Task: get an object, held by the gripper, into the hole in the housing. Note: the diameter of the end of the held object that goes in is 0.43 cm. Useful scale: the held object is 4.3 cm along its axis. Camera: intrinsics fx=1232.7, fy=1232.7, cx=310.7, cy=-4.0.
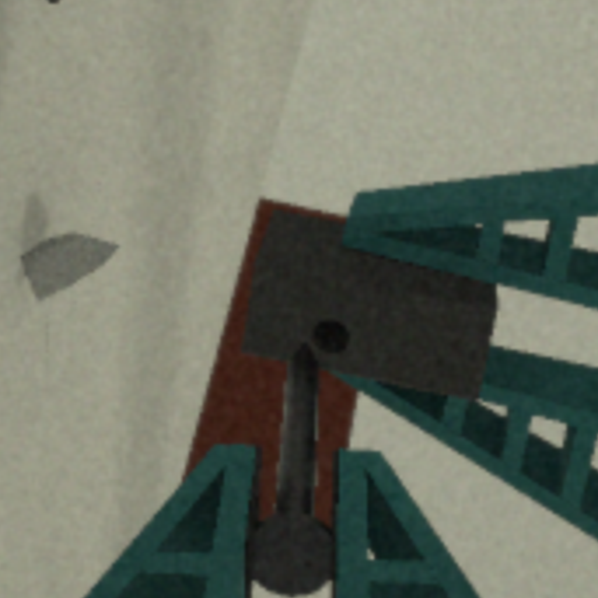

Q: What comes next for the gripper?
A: Swing the object's rear end 5.5 deg to the left and 3.6 deg away from the viewer, pivoting on its tip. Shift the object 3.2 mm to the right. Then slide it straight in.
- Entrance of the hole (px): [331, 336]
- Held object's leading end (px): [305, 343]
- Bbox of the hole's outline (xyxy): [312, 320, 350, 353]
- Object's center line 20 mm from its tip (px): [299, 429]
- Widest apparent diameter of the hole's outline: 38 px
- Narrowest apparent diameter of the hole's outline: 33 px
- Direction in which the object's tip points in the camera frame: [0.03, -0.24, 0.97]
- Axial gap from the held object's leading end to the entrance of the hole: 3.3 mm
